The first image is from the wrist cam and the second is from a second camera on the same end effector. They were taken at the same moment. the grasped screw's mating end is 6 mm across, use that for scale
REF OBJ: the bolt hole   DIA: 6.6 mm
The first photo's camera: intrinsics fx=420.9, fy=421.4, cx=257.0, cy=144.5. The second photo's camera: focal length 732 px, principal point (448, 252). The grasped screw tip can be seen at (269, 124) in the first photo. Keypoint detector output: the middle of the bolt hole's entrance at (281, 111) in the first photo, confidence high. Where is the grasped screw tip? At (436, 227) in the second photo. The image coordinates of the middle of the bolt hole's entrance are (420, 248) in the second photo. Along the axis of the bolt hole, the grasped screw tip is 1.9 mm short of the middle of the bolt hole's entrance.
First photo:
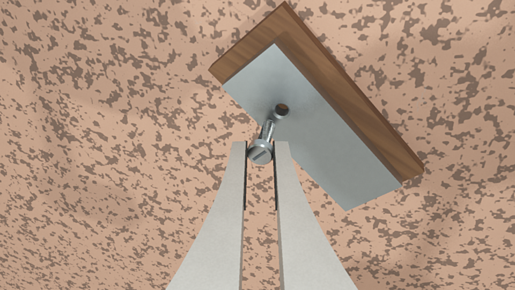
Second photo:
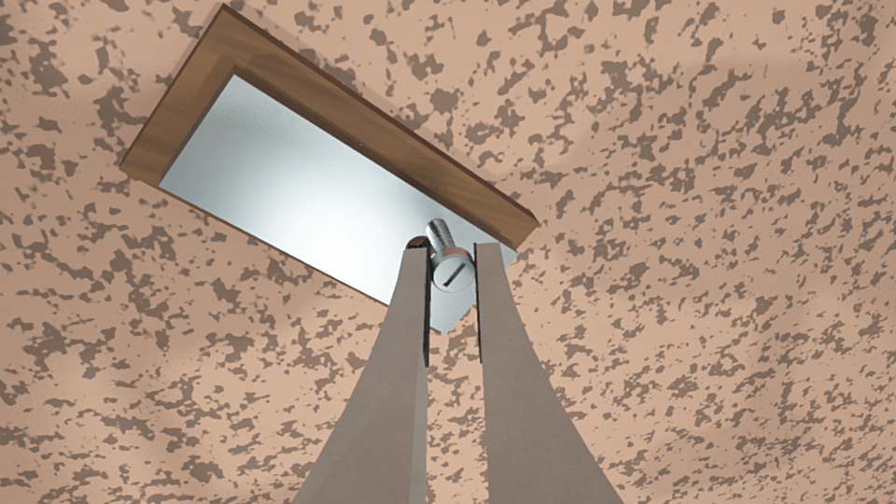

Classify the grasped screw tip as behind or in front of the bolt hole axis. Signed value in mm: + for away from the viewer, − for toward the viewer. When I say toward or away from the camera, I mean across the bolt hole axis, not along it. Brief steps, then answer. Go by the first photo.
The first photo: tip at (269, 124), bolt hole at (281, 111)
The second photo: tip at (436, 227), bolt hole at (420, 248)
Let g be the gap along the axis, d the offset away from the first photo's camera, and s the offset to the right in the first photo
s ≈ -3.0 mm
In the first photo it looks 7.7 mm out along the axis: 0.56 g + 0.83 d + 0.01 s = 7.7
In the second photo it looks -3.9 mm out along the axis: 0.57 g - 0.74 d - 0.35 s = -3.9
Solving: g = 1.8 mm, d = 8.1 mm
Final answer: 8.1
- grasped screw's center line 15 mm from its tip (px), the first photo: (263, 144)
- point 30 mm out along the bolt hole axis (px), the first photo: (267, 151)
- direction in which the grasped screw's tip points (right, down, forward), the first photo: [0.20, -0.60, 0.77]
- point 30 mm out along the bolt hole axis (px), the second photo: (444, 314)
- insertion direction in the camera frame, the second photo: [-0.23, -0.53, 0.81]
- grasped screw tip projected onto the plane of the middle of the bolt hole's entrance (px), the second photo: (435, 223)
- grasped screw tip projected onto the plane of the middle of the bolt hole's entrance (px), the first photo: (270, 122)
